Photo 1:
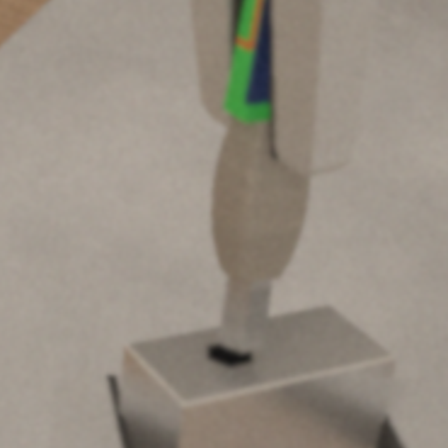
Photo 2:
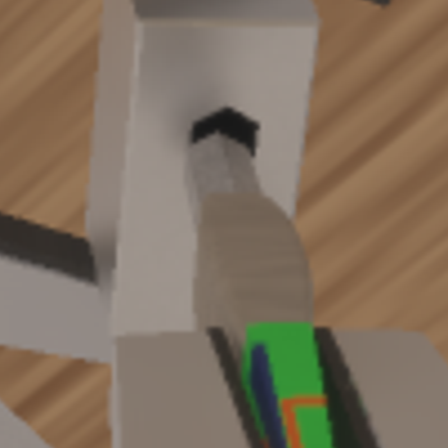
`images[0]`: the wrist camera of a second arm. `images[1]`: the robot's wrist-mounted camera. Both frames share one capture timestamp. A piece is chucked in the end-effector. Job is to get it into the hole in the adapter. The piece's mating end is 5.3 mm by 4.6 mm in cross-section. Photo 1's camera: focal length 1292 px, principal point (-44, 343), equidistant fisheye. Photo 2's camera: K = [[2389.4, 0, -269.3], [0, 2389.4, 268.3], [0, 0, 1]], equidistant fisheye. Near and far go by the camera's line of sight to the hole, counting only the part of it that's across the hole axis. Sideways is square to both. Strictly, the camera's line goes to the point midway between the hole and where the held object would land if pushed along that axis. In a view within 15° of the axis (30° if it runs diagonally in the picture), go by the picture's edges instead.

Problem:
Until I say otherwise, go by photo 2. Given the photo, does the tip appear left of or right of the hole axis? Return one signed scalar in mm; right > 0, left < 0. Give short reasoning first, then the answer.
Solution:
Tip at (215, 162), hole at (224, 140)
Gap along the axis ≈ 2.0 mm
Pushed straight in, it lands at (210, 147)
Its miss has a component of 14.8 px left
Scale that way ≈ 13.62 px/mm
Offset = 14.8 / 13.62 = 1.1 mm
=> -1.1
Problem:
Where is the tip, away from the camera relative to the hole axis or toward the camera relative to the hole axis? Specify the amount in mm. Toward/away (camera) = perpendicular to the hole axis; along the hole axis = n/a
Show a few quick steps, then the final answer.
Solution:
Photo 2: tip at (215, 162), hole at (224, 140)
Photo 1: tip at (240, 340), hole at (229, 354)
Let g be the gap along the axis, d the offset away from photo 2's camera, and s the offset to the right in photo 2
s ≈ -1.1 mm
In photo 2 it looks 1.3 mm out along the axis: 0.54 g + 0.84 d = 1.3
In photo 1 it looks 1.6 mm out along the axis: 0.87 g + 0.4 d + 0.28 s = 1.6
Solving: g = 2.1 mm, d = 0.2 mm
=> away, 0.2 mm
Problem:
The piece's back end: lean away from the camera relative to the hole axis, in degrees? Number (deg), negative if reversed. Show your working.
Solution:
Tip at (215, 162)
30 mm back along its center line: (283, 418)
If it were straight, that would be at (292, 416)
The difference has a component of 0.3 px toward the camera
At about 12.38 px/mm, that's 0.3 / 12.38 = 0.0 mm
Its back end leans asin(0.0 / 30) = 0° that way
=> 0
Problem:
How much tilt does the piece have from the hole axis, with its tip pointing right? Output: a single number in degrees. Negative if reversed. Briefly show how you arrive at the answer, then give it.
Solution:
Tip at (215, 162)
30 mm back along its center line: (283, 418)
If it were straight, that would be at (292, 416)
The difference has a component of 9.1 px left
At about 16.01 px/mm, that's 9.1 / 16.01 = 0.6 mm
Its back end leans asin(0.6 / 30) = 1° that way, so its tip points right
=> 1
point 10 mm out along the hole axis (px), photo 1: (239, 270)
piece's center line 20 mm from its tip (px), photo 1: (263, 166)
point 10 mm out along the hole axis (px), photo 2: (247, 214)
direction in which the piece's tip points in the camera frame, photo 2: [0.02, -0.57, 0.82]
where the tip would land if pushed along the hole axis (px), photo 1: (238, 357)
